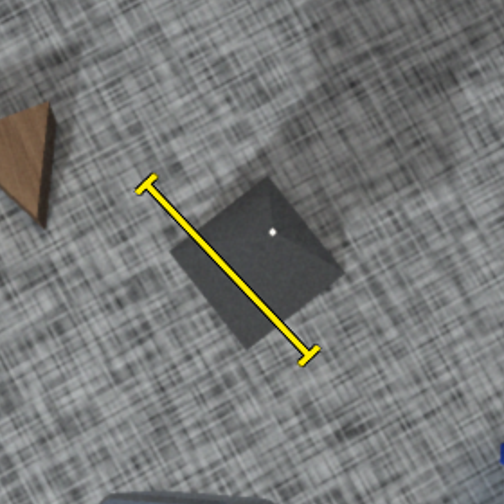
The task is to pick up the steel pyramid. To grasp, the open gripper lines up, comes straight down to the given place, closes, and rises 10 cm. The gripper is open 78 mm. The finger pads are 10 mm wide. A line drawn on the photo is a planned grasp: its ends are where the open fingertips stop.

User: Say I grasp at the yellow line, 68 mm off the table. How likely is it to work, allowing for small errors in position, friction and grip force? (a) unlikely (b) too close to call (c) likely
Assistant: a
